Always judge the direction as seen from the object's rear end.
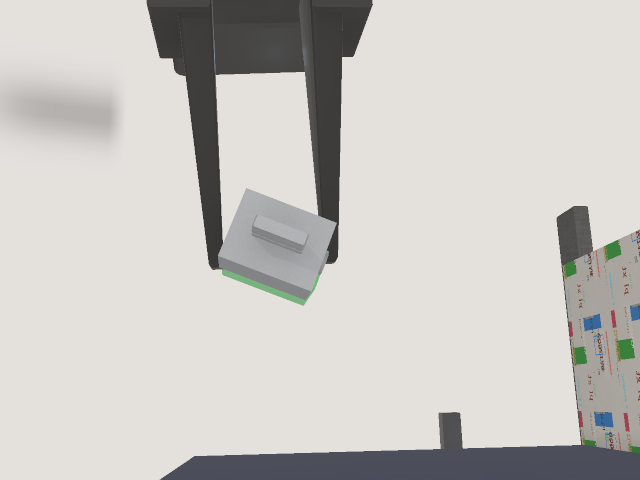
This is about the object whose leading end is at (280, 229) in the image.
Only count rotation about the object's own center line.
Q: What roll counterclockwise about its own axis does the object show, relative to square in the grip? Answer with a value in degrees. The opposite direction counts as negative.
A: 24
